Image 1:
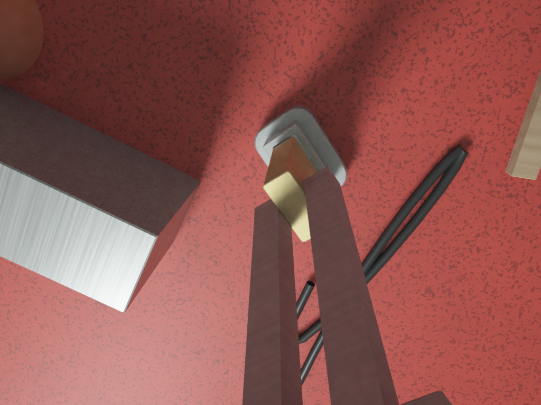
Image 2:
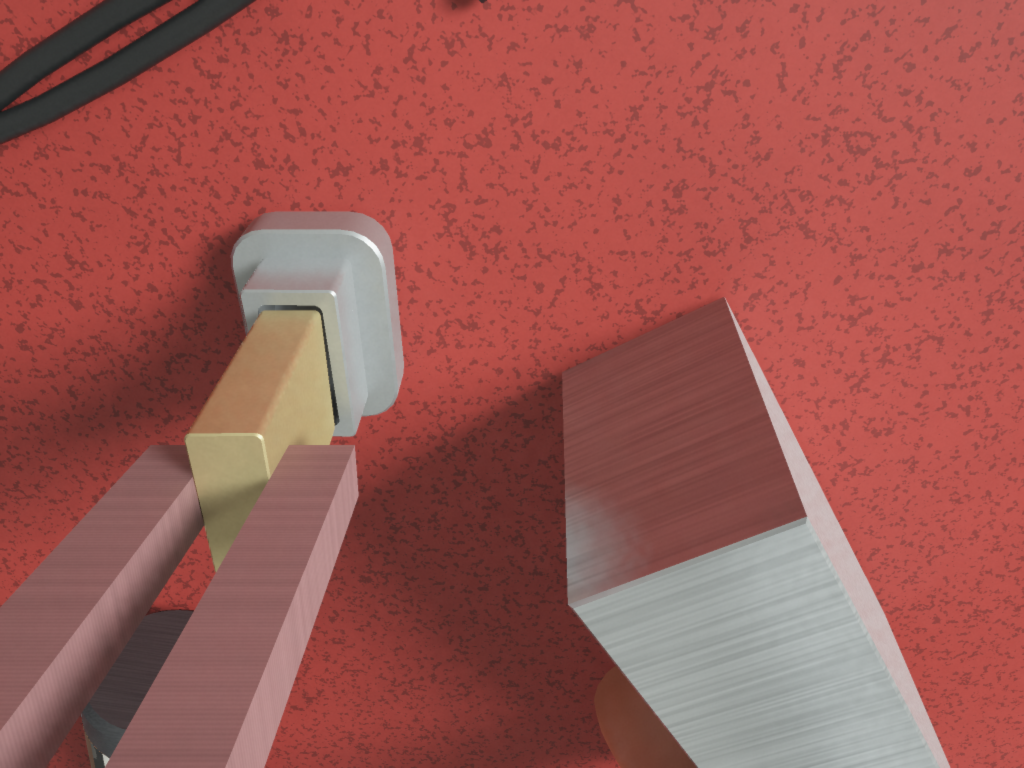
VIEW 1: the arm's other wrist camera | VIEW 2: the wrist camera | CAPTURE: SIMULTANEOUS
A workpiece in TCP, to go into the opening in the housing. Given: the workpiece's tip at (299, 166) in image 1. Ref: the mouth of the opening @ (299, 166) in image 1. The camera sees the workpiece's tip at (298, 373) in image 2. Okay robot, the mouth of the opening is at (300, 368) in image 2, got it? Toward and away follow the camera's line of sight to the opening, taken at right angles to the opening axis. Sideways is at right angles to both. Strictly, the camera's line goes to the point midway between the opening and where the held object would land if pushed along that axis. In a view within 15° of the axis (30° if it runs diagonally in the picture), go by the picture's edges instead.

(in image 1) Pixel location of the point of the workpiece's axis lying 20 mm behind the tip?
(298, 184)

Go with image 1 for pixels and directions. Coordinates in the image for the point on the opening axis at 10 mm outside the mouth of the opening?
(299, 172)

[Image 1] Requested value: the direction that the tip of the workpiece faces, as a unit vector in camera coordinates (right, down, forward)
[0.09, -0.42, 0.90]

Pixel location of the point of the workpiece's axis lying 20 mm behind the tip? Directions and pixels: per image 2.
(273, 429)

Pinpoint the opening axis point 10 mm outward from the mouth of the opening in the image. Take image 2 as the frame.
(286, 397)

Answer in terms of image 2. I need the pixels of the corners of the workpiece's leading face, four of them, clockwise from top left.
(258, 309), (320, 309), (335, 431), (279, 431)

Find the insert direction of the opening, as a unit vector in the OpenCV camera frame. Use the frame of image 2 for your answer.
[0.04, -0.55, 0.83]

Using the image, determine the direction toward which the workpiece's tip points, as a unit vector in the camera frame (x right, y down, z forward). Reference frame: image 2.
[-0.01, -0.49, 0.87]

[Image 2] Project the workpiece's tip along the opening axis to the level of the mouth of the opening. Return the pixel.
(300, 369)

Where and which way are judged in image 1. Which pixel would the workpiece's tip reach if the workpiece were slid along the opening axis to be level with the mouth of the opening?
(299, 165)

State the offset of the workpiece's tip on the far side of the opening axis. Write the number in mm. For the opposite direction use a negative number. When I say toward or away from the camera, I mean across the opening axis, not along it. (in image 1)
0

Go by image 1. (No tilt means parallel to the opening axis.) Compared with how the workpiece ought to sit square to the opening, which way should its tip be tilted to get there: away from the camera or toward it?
Away from the camera

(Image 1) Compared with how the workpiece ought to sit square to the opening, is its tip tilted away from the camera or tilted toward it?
Toward it

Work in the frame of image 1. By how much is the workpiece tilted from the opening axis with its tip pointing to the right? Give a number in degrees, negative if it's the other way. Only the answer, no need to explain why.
-1

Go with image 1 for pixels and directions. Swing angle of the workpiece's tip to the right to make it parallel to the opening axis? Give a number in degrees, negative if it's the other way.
1

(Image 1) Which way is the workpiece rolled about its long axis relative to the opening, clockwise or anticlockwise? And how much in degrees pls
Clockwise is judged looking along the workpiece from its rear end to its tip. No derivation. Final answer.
0°

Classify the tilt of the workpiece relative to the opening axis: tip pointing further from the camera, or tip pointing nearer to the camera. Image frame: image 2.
Further

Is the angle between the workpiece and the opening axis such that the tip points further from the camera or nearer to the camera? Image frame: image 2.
Further
